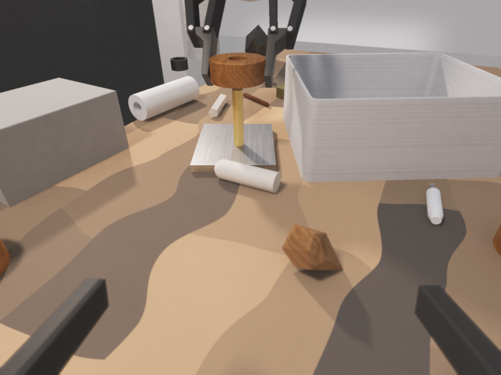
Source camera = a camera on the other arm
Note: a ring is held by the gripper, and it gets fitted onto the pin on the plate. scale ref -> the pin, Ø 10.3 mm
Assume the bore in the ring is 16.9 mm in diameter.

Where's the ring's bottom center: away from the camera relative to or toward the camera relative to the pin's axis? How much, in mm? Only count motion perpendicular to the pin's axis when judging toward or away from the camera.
Can't tell exactly from this view: somewhere between 7 mm toward and 6 mm away. A closer look or another angle would help.
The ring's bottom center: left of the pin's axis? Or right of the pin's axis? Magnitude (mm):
Right, 1 mm
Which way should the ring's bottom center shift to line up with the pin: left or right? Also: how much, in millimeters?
Left, 1 mm
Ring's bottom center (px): [238, 80]
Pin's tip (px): [237, 89]
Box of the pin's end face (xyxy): [231, 87, 242, 90]
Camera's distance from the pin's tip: 32.9 cm
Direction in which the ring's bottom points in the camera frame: [0.01, 0.84, 0.55]
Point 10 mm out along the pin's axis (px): [237, 78]
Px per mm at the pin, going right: 1.1
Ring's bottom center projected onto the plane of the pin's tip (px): [238, 88]
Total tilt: 0°
